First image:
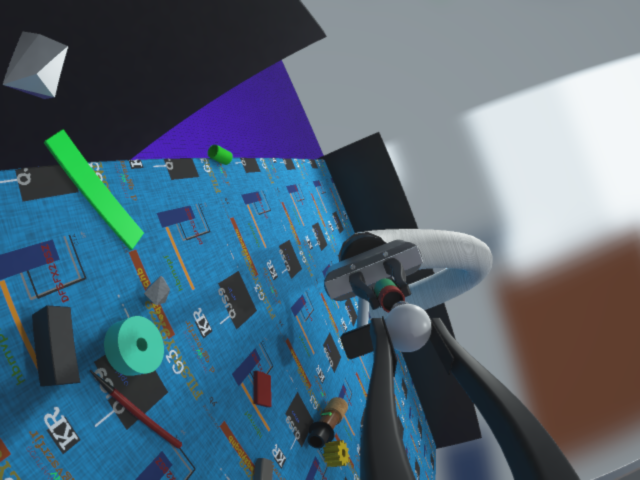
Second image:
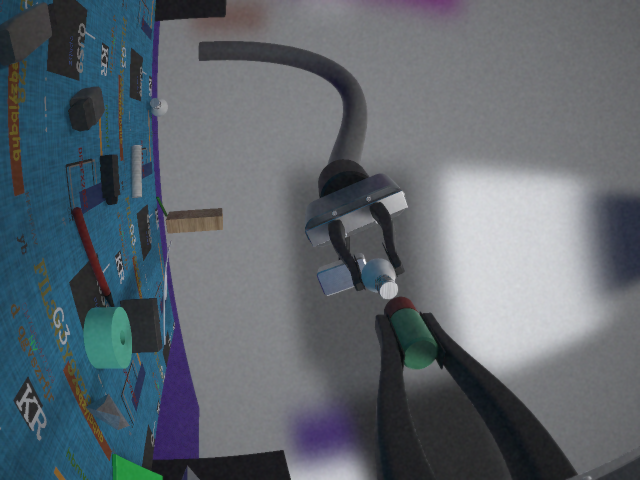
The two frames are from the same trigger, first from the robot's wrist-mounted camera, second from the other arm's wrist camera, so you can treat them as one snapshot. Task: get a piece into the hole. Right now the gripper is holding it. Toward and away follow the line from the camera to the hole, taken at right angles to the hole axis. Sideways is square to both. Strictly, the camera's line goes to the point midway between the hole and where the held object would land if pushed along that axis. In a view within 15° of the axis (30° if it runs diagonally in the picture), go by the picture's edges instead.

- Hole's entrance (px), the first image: (393, 301)
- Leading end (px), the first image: (401, 311)
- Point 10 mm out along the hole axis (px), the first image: (395, 305)
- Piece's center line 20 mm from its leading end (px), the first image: (405, 323)
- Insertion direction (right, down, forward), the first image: [0.06, -0.05, 1.00]
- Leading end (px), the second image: (388, 290)
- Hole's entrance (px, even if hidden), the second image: (398, 310)
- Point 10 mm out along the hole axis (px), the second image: (394, 302)
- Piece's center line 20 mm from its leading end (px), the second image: (380, 278)
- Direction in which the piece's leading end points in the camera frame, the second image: [0.08, 0.25, -0.97]
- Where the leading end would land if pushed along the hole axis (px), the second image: (399, 312)
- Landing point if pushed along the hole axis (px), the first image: (393, 299)
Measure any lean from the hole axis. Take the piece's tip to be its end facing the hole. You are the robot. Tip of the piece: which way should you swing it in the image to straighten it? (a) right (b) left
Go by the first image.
b
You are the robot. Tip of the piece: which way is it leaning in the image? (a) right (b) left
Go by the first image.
a
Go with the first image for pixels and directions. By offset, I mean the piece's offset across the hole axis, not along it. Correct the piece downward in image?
Yes
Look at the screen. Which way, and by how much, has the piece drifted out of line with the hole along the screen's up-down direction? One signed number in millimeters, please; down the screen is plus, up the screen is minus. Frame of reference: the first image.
-1 mm
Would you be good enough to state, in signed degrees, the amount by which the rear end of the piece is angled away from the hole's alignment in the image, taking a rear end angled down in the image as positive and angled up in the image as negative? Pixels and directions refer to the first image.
+2°
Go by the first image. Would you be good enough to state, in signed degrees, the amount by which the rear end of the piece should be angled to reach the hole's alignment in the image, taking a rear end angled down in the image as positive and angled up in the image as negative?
-2°
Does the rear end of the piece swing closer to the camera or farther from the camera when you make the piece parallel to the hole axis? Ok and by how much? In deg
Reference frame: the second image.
3° farther
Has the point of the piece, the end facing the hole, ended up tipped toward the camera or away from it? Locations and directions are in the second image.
Away from it
